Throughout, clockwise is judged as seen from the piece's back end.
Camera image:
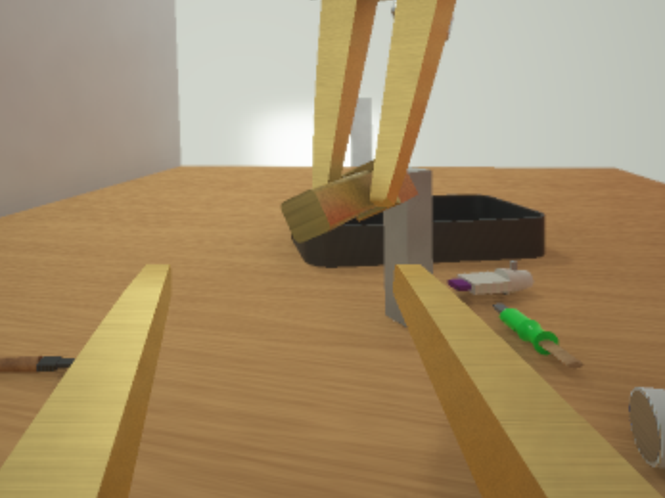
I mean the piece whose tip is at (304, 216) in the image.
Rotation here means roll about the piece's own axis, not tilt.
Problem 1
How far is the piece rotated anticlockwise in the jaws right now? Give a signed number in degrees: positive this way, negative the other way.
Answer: -27
